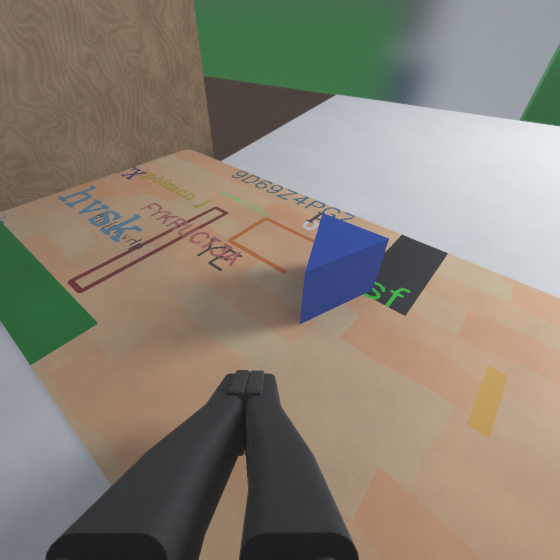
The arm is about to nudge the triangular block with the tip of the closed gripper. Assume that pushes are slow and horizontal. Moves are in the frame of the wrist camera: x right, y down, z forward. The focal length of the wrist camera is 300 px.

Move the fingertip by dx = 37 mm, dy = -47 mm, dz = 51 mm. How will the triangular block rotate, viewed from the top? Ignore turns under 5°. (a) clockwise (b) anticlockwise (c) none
a

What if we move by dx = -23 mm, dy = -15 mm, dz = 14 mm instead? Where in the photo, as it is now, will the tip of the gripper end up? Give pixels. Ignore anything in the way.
[202, 351]

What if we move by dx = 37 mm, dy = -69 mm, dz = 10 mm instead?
[334, 234]

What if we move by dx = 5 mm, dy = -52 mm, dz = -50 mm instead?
[248, 268]

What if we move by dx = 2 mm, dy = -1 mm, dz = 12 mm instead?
[257, 385]
